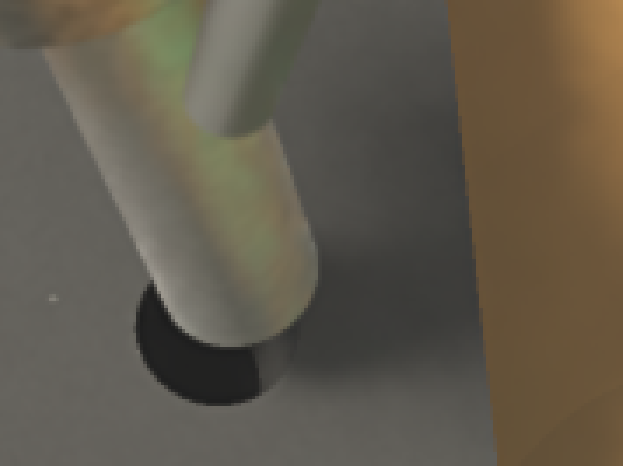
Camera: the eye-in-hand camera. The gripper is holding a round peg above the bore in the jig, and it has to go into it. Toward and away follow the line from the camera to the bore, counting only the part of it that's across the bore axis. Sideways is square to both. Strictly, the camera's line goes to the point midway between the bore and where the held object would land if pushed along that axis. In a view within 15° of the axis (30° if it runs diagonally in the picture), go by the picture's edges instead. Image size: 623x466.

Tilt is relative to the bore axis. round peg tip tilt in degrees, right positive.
22
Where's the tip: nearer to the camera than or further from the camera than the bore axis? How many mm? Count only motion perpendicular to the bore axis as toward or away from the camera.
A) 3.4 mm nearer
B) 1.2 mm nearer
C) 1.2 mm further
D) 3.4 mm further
C
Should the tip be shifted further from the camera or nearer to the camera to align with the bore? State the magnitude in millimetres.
1.2 mm nearer
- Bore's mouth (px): x=217, y=328
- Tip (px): x=239, y=275
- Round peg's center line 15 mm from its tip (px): x=184, y=141
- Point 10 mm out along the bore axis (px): x=249, y=271
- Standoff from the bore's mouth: 5.6 mm
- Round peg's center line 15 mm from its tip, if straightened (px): x=295, y=176
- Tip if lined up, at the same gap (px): x=234, y=297
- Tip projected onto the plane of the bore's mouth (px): x=222, y=307
